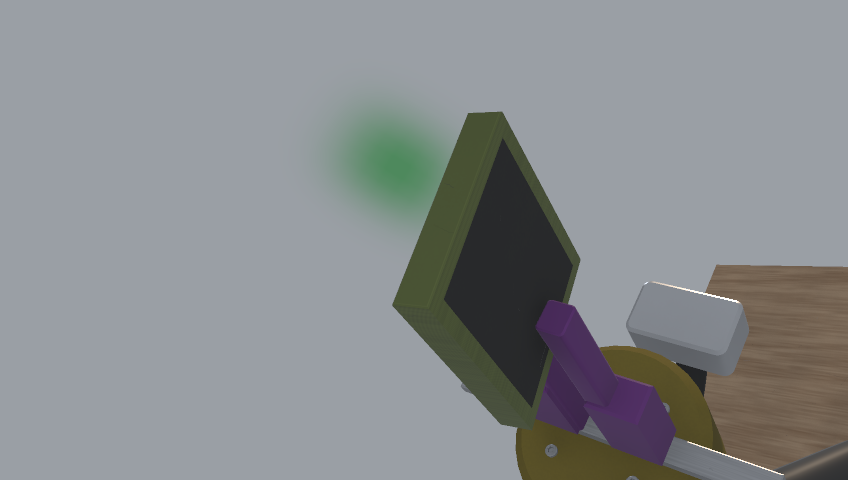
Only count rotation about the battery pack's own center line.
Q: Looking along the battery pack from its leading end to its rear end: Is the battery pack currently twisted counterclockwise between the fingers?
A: yes
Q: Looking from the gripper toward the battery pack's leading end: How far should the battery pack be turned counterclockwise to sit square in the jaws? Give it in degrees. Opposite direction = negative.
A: 10
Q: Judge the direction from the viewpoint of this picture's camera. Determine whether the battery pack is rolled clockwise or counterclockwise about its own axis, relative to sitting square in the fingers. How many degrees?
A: 10° counterclockwise
